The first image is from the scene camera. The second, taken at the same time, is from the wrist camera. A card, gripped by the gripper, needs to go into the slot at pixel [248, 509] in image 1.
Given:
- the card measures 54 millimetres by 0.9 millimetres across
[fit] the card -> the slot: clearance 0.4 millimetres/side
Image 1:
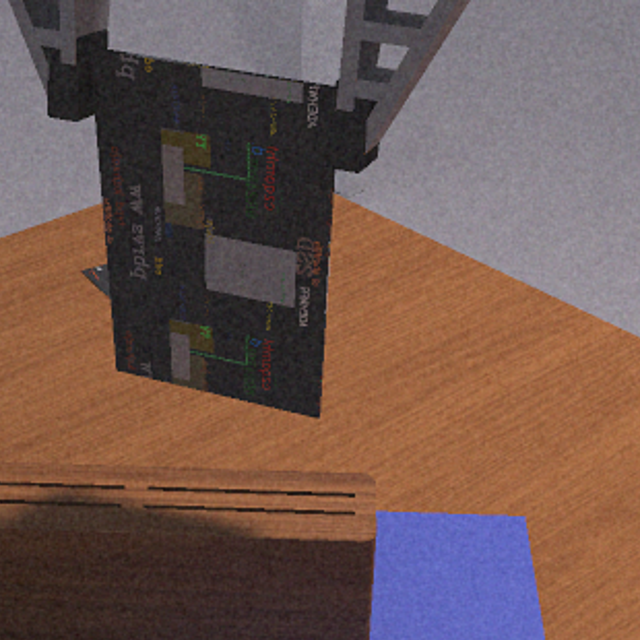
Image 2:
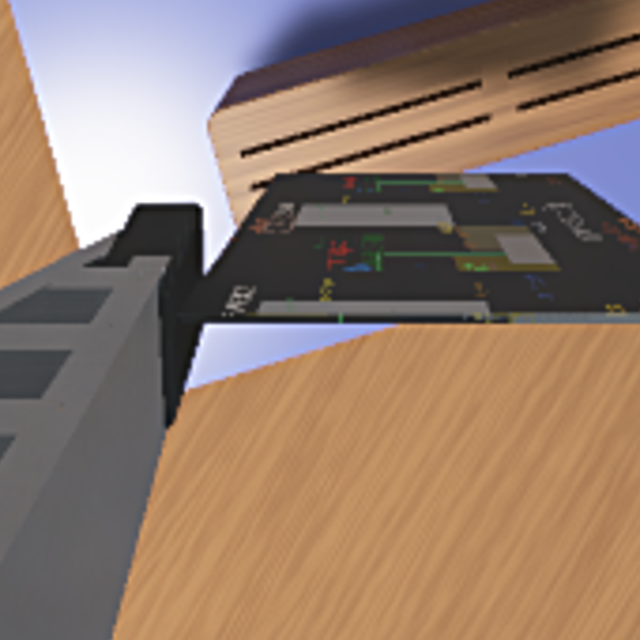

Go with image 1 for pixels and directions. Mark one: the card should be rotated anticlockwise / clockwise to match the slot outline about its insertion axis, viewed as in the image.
anticlockwise

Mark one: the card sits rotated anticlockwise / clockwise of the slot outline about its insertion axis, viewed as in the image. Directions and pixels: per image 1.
clockwise

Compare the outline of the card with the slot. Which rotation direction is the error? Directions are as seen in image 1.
Clockwise

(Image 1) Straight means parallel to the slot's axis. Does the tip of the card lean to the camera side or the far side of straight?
It leans to the far side, by 7°.

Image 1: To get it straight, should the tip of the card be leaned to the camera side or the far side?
Lean it 7° to the camera side.

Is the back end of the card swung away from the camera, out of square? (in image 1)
No

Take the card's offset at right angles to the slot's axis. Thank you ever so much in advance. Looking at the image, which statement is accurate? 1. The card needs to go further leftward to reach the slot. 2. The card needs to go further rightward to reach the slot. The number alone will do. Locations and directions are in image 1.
2

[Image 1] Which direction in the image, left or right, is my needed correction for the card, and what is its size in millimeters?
Right, 7.5 mm

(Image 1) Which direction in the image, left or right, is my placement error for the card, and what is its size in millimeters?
Left, 7.5 mm

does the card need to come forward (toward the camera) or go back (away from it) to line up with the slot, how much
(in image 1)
forward, 7.8 mm

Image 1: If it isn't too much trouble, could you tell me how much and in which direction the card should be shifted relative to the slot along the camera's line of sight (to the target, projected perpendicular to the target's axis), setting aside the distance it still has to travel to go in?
7.8 mm toward the camera
